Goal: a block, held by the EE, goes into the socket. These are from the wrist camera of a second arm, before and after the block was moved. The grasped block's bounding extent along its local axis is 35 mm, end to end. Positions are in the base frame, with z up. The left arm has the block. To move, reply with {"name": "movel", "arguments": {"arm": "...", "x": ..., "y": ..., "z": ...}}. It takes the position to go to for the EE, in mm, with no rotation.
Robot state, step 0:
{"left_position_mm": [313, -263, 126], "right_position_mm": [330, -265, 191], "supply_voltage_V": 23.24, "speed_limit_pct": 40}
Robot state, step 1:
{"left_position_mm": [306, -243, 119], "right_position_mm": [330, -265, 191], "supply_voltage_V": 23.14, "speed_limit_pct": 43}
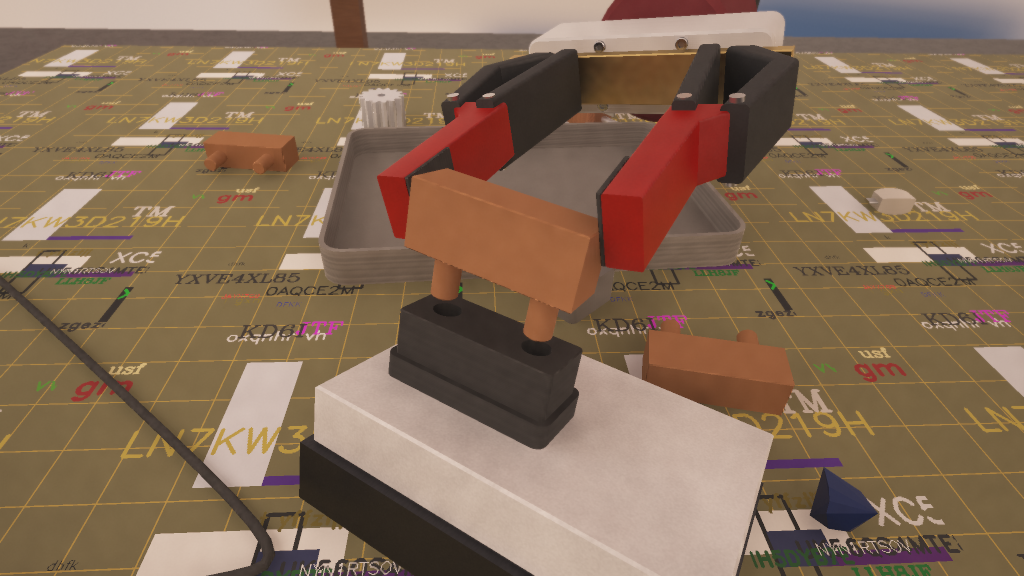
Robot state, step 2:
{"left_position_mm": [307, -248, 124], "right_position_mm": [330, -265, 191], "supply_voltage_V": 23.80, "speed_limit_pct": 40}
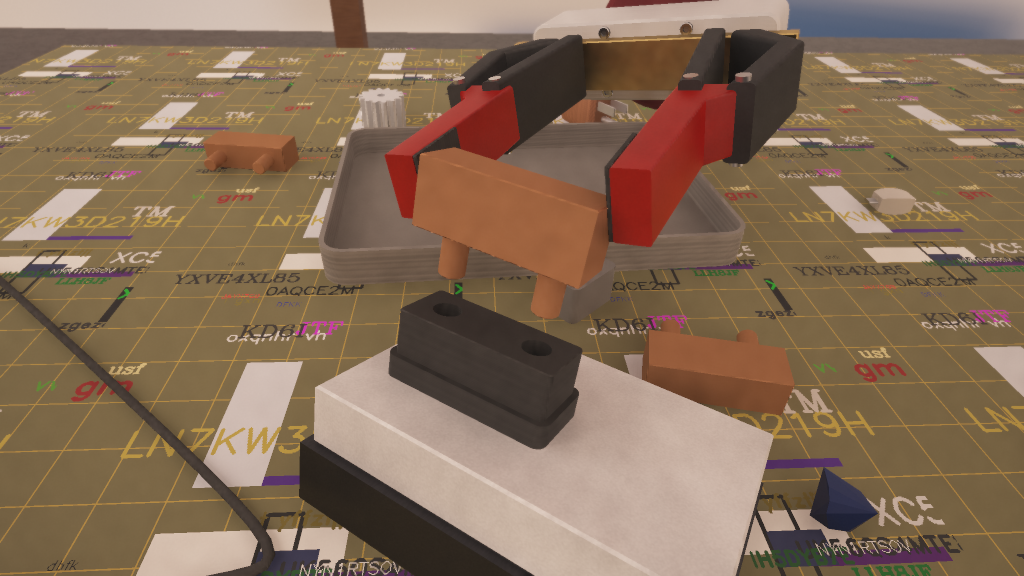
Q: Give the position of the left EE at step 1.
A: [306, -243, 119]

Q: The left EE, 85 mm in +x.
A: {"name": "movel", "arguments": {"arm": "left", "x": 392, "y": -248, "z": 124}}
